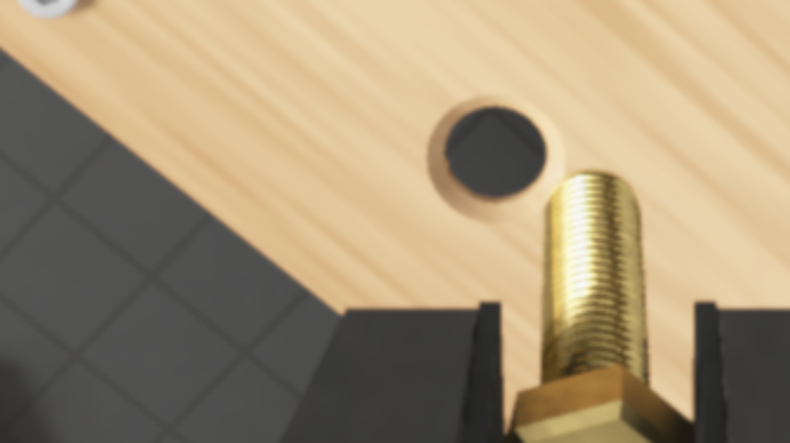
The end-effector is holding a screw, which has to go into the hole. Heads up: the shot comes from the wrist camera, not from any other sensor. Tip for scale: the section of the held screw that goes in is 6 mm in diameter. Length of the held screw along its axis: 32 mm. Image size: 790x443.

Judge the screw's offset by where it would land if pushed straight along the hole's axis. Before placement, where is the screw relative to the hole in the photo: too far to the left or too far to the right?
It's too far to the right.
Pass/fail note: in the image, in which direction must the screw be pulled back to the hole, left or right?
Left
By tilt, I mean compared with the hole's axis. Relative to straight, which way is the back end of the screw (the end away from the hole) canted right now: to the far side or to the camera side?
Far side
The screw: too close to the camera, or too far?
Too close
